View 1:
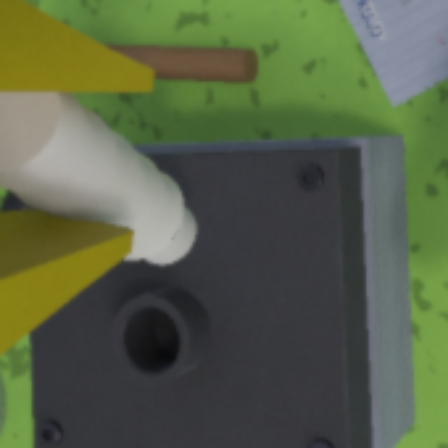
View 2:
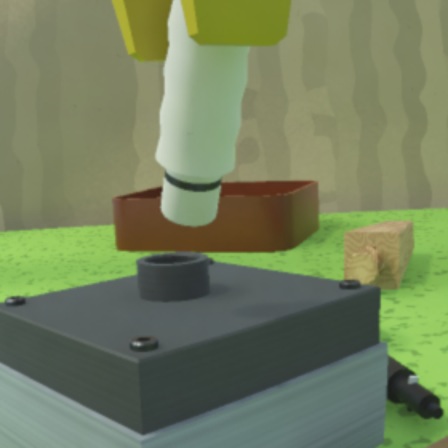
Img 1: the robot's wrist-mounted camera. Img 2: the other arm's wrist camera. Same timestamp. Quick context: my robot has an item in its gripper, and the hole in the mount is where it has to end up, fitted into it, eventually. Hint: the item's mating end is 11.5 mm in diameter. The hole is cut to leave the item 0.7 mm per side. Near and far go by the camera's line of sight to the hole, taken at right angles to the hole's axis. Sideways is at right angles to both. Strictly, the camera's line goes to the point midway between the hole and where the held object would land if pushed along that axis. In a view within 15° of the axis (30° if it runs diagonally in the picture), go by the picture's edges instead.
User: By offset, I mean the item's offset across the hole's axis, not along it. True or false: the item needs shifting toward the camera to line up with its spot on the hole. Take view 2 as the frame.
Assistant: False
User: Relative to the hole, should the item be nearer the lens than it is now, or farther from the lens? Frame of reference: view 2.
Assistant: Farther
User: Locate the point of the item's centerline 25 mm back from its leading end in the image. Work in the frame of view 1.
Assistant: (105, 189)
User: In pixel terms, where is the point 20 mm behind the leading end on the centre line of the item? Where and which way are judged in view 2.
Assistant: (199, 123)
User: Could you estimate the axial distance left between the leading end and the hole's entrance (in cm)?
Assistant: 1.4
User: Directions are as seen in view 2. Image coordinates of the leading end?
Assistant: (188, 212)
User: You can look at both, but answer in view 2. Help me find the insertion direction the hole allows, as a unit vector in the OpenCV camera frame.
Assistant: [0.08, 0.98, 0.18]
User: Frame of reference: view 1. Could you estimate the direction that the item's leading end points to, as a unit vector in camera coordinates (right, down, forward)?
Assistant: [0.19, 0.40, 0.90]
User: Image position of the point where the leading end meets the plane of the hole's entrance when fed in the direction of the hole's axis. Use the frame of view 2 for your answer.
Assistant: (192, 278)
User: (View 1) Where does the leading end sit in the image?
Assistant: (167, 233)
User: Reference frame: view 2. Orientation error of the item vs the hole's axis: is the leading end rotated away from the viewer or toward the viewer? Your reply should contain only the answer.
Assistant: away
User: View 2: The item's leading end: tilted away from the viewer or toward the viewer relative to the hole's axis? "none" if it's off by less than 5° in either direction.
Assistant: away
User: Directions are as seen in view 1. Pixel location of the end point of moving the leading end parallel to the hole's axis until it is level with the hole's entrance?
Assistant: (204, 224)
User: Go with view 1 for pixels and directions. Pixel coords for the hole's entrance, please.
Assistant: (150, 340)
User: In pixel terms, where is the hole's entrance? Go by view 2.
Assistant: (172, 258)
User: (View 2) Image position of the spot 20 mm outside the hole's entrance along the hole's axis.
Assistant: (166, 177)
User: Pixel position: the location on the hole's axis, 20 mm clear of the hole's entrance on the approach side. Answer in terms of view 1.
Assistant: (90, 366)
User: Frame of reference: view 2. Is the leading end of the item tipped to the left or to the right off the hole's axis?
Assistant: left
